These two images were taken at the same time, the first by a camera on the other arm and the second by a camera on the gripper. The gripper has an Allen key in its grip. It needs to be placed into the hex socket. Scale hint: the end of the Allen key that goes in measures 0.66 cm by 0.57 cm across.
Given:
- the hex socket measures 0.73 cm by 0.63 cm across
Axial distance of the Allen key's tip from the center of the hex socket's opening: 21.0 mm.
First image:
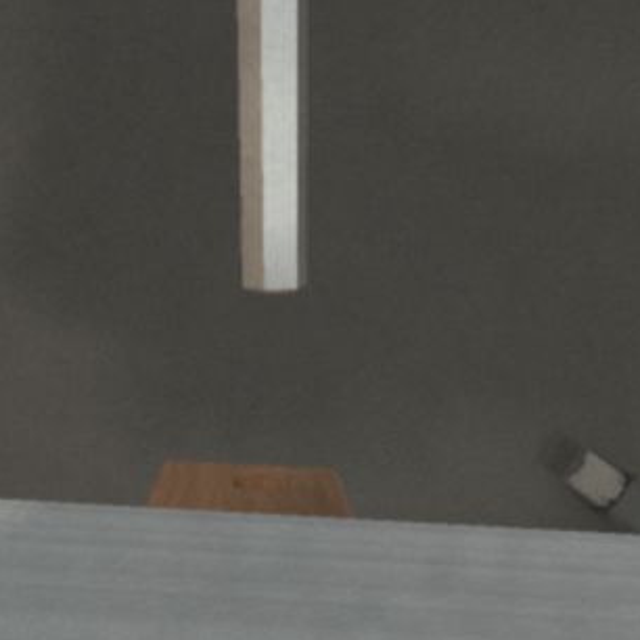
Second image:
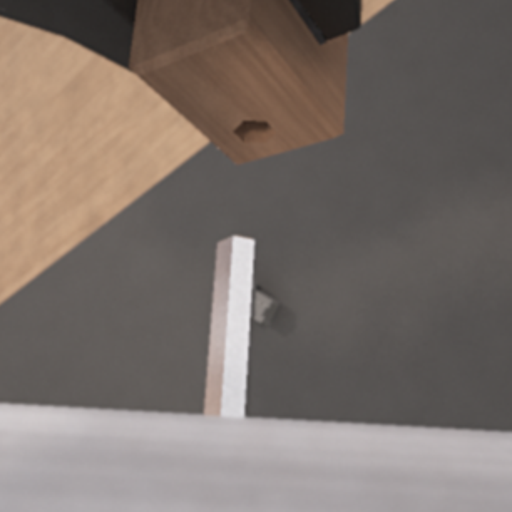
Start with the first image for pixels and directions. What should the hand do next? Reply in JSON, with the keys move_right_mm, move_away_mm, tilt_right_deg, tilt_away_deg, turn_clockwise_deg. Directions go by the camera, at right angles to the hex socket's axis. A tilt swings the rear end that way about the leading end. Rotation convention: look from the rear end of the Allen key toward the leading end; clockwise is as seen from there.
{"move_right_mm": -0.1, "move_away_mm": 2.0, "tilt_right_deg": 4, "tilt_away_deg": 4, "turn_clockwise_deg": -19}
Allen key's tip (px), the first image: (274, 289)
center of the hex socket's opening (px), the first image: (262, 483)
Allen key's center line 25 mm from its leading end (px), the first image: (272, 22)
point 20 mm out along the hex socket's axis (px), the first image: (273, 298)
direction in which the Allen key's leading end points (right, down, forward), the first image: [0.03, 0.96, 0.27]
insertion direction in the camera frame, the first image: [-0.05, 0.98, 0.21]
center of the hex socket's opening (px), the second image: (254, 132)
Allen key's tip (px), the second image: (238, 244)
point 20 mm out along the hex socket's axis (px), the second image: (245, 243)
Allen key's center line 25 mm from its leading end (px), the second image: (227, 398)
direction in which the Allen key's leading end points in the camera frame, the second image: [0.08, -0.93, 0.35]
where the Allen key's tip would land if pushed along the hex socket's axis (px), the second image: (248, 125)
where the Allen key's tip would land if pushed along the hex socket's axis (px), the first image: (263, 488)
